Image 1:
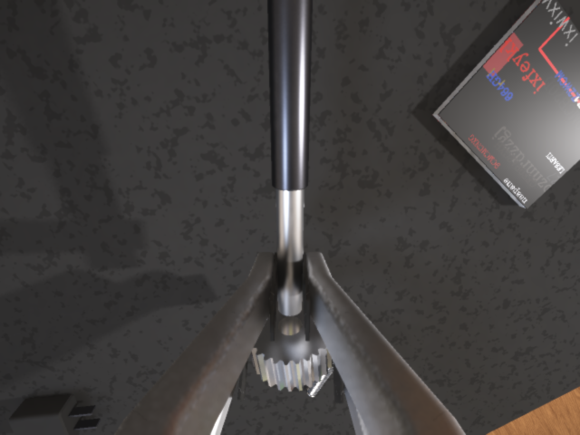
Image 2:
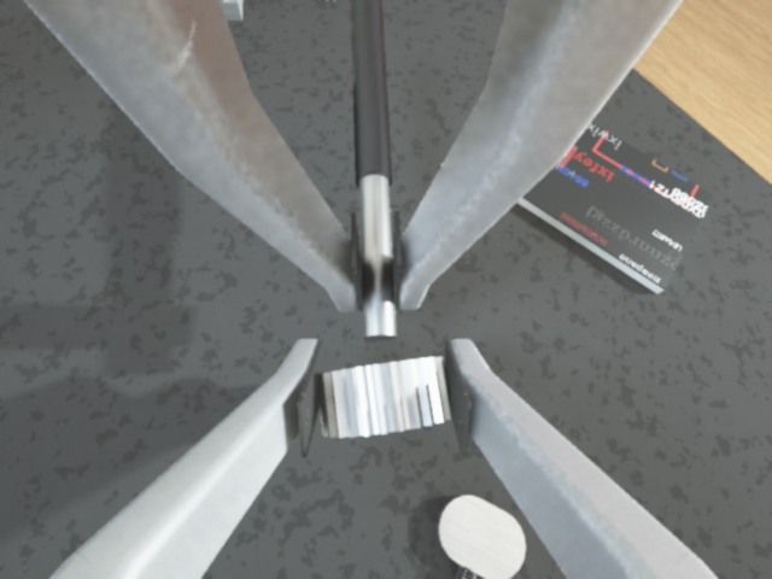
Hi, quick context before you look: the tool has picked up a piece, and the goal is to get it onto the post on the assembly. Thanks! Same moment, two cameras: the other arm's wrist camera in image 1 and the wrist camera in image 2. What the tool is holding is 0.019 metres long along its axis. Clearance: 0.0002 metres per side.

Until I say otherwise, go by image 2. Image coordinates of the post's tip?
(380, 337)
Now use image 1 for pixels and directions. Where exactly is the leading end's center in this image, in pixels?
(289, 325)
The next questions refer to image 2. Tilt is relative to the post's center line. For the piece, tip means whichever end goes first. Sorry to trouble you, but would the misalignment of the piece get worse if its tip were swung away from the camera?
No
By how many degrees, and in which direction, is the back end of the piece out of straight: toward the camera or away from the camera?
5°, away from the camera
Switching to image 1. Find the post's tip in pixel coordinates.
(289, 307)
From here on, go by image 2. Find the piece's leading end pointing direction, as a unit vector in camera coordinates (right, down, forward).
[-0.14, -0.97, 0.21]
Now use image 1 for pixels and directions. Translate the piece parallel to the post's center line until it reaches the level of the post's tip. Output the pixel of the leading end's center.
(289, 309)
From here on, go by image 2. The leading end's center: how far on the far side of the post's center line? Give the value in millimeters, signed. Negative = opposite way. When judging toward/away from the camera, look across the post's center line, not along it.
-1.1
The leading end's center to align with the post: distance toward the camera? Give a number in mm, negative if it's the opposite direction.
-1.1
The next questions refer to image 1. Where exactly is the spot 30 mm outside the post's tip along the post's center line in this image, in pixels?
(289, 353)
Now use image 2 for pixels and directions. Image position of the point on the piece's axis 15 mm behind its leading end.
(387, 411)
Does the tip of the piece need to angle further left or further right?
Further right
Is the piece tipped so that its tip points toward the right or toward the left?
Its tip points toward the left.
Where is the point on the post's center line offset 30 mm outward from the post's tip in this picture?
(383, 428)
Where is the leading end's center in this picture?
(381, 366)
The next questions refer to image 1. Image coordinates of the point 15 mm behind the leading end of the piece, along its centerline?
(292, 345)
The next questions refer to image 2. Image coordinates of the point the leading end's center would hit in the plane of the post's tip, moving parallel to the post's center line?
(380, 337)
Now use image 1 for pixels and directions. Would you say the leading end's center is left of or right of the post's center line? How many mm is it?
0.0 mm
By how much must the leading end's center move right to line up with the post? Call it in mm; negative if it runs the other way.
0.0
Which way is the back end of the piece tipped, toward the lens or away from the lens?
Away from the lens
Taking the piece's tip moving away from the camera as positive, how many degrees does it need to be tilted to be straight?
5°
